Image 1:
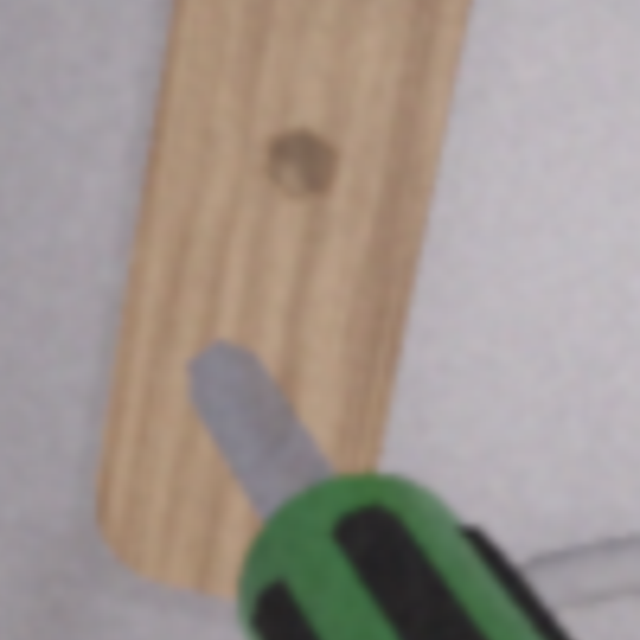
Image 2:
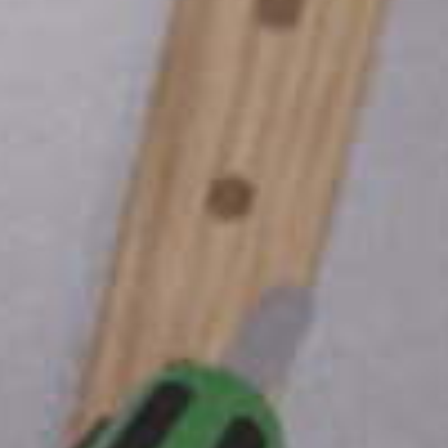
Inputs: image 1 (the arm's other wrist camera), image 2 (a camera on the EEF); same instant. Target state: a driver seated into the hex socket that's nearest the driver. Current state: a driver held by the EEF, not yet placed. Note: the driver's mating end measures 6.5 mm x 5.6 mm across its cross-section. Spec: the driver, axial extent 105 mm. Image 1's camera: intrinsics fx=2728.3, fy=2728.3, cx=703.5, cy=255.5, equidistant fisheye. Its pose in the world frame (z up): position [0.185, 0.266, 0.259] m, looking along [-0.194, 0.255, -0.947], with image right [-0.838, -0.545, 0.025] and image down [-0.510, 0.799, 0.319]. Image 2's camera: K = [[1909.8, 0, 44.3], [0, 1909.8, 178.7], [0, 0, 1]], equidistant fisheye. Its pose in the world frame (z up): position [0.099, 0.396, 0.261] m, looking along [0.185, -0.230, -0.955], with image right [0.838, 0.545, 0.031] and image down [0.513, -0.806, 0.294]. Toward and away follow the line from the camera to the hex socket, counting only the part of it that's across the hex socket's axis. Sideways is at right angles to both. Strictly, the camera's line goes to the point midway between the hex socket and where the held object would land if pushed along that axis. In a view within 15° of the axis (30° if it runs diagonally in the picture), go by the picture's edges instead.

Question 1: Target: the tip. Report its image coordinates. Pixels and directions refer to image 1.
(221, 375)

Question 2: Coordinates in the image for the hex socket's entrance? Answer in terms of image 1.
(298, 166)

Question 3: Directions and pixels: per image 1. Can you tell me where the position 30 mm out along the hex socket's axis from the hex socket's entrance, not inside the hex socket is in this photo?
(257, 267)

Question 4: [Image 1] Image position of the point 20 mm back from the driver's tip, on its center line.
(282, 470)

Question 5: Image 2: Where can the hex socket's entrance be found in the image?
(231, 197)

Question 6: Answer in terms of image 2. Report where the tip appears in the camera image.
(289, 305)

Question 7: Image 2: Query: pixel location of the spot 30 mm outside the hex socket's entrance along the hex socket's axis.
(261, 270)

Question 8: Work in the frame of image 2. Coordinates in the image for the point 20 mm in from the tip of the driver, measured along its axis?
(250, 367)

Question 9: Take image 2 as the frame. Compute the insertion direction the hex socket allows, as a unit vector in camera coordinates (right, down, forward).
[-0.03, -0.29, 0.96]

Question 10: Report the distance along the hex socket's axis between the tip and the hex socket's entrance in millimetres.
48.8 mm

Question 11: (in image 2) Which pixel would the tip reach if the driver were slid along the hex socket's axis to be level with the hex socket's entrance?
(236, 180)

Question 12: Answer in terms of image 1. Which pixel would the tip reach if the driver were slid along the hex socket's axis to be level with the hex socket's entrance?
(293, 192)

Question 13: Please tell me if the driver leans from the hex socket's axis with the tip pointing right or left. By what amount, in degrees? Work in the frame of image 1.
19.2° left

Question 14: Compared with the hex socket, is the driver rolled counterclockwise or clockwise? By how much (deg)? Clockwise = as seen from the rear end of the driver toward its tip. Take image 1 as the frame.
13.0° counterclockwise

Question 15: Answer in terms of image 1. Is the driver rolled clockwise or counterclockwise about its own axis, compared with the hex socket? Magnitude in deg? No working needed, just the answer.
13.0° counterclockwise

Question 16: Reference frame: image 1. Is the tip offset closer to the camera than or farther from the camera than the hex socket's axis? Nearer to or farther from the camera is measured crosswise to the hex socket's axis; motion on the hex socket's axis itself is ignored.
farther

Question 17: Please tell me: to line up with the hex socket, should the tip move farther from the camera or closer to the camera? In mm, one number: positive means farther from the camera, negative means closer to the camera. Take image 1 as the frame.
-2.6

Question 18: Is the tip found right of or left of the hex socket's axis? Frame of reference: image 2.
right

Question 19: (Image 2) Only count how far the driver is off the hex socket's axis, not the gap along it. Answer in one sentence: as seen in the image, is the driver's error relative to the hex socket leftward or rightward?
Its error is rightward.
